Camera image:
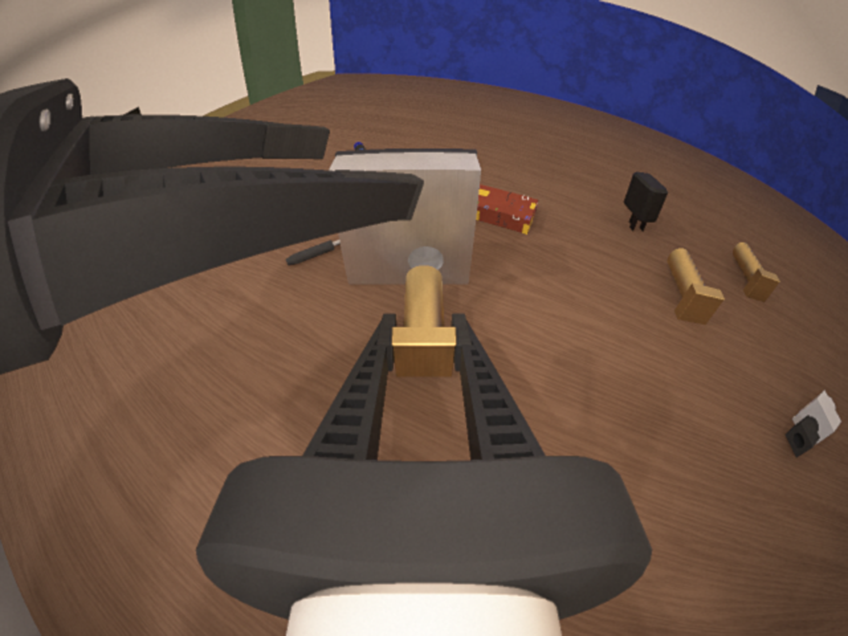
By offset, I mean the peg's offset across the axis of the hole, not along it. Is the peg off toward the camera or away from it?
away
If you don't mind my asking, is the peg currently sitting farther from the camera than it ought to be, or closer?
farther
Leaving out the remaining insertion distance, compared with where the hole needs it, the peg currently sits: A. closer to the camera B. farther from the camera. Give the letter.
B
